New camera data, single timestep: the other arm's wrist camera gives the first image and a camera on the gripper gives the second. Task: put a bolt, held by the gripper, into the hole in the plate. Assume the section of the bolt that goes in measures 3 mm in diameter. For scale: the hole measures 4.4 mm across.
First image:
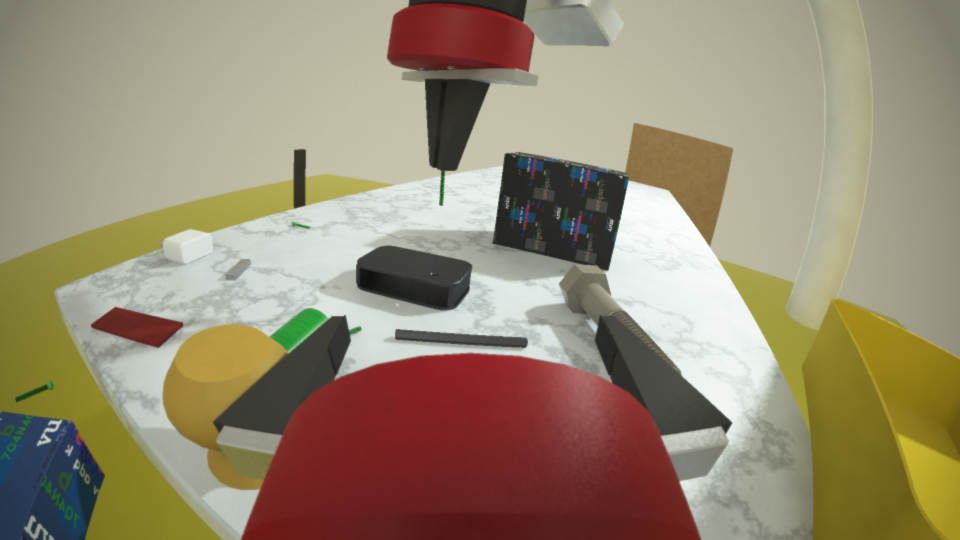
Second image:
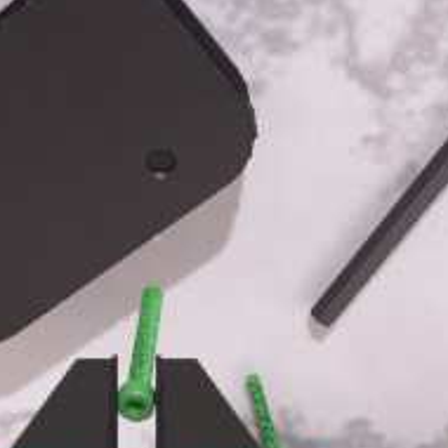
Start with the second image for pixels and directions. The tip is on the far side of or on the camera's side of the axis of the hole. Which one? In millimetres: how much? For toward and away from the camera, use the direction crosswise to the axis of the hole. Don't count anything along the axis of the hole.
camera's side, 0.4 mm
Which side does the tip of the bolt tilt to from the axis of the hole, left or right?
right
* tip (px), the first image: x=441, y=205
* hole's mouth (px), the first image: x=434, y=274
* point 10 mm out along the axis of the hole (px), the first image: x=435, y=260
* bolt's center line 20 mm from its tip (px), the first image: x=443, y=173
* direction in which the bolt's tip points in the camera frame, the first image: [-0.08, 0.93, 0.36]
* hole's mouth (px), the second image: x=161, y=163
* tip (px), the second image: x=153, y=293
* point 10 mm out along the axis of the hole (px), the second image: x=159, y=187
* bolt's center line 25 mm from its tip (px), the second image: x=136, y=401
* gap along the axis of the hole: 46.2 mm
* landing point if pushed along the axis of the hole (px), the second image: x=161, y=161
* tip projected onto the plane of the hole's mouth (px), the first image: x=435, y=274
